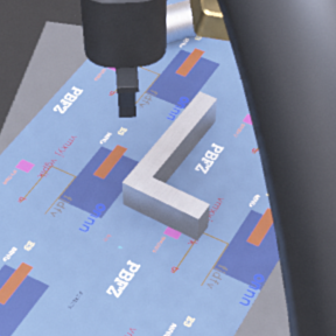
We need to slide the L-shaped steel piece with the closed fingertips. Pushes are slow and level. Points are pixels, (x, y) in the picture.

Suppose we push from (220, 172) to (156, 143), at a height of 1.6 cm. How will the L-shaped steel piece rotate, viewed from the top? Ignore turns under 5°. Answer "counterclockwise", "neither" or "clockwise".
counterclockwise
